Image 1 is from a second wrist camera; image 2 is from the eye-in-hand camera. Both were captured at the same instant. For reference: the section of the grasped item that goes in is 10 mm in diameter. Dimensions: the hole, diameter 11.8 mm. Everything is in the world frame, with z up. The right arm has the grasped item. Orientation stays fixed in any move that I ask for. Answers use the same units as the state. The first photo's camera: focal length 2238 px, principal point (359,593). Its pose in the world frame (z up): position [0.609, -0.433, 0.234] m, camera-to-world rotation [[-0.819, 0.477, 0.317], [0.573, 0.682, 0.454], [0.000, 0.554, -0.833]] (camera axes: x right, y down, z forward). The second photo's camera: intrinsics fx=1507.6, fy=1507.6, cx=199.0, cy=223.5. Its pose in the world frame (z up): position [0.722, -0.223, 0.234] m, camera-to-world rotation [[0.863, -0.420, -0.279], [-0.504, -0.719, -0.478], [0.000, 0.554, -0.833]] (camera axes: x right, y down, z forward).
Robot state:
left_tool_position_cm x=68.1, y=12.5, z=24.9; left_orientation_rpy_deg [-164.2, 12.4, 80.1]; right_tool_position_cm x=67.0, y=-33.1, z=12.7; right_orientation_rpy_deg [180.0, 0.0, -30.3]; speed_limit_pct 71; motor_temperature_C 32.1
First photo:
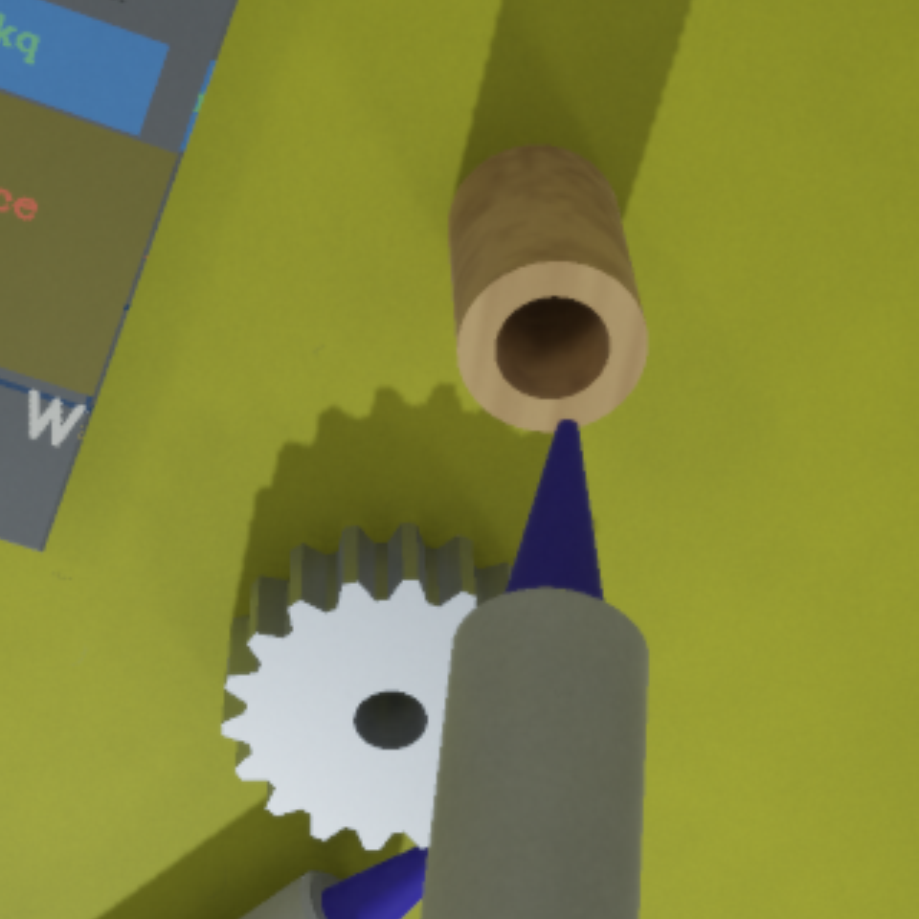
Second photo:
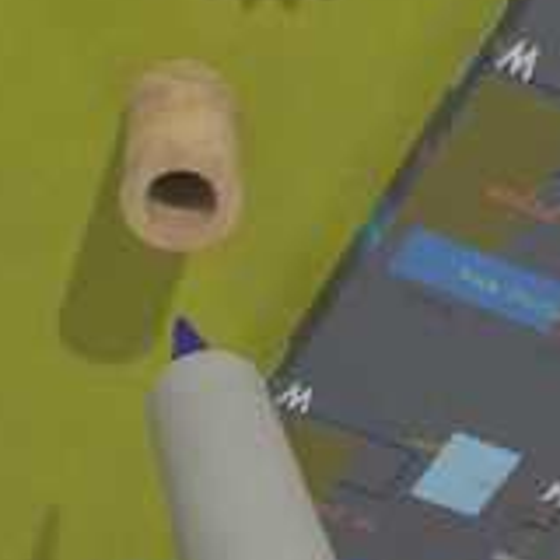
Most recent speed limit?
71%
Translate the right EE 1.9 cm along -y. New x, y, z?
x=67.0, y=-35.0, z=12.7
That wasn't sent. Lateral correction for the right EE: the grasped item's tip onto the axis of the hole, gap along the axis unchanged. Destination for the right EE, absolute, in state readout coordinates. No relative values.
x=67.2, y=-32.6, z=12.7
